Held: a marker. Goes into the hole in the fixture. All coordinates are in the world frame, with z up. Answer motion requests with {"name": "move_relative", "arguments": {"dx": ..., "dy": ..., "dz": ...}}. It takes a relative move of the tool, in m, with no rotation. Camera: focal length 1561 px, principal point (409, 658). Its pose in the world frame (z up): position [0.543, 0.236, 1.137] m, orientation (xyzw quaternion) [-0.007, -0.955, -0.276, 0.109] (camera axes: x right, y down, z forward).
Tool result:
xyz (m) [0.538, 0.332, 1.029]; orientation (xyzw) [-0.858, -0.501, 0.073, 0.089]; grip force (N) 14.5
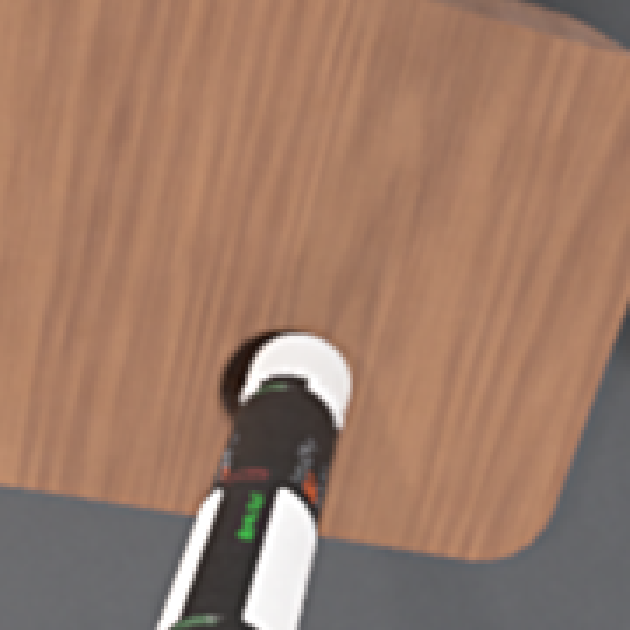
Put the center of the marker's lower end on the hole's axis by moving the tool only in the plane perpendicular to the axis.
{"name": "move_relative", "arguments": {"dx": 0.001, "dy": 0.007, "dz": 0.000}}

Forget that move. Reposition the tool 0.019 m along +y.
{"name": "move_relative", "arguments": {"dx": 0.000, "dy": 0.019, "dz": 0.000}}

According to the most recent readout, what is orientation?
[-0.858, -0.501, 0.073, 0.089]
